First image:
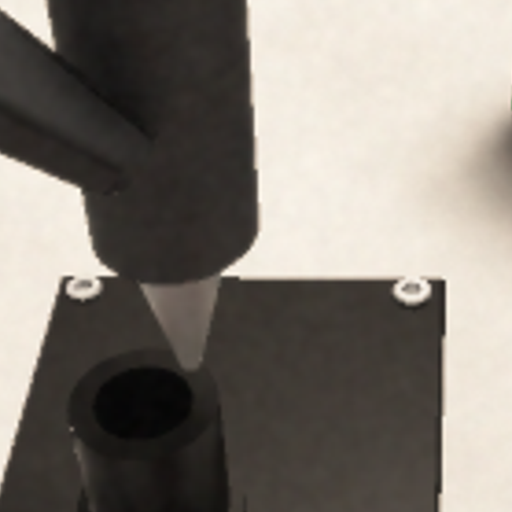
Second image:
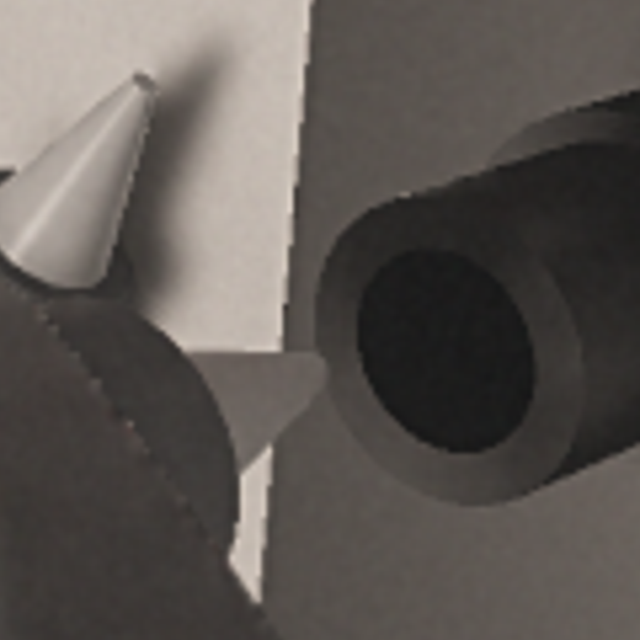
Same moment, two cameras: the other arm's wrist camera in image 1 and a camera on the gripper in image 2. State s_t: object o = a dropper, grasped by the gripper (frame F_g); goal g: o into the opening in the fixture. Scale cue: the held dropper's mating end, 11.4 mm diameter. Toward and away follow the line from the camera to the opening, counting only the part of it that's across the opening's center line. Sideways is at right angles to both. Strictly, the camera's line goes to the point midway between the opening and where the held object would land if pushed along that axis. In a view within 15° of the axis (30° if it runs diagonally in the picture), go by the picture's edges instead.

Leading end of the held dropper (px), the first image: (190, 364)
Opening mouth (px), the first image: (142, 402)
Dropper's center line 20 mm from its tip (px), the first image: (173, 220)
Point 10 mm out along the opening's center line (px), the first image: (131, 340)
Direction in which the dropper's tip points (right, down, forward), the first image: [0.13, 0.63, 0.77]
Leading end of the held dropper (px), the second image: (312, 370)
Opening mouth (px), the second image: (443, 350)
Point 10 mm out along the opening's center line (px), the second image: (343, 388)
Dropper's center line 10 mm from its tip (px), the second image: (208, 414)
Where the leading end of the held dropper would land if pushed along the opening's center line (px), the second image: (355, 355)
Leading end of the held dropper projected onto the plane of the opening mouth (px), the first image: (194, 390)

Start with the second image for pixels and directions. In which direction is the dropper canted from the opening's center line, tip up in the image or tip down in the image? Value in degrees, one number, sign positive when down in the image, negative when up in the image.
-2

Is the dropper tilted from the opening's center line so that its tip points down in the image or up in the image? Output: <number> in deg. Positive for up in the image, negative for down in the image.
2

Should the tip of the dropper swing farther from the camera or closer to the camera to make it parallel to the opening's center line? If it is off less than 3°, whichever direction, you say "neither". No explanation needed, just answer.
neither

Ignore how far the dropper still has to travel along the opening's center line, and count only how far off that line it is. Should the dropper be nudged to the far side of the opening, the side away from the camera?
No

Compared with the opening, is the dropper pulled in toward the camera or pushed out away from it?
Pushed out

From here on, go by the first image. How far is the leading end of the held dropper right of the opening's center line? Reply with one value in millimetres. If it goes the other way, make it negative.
6.3

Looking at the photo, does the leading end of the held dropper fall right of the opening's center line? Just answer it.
Yes
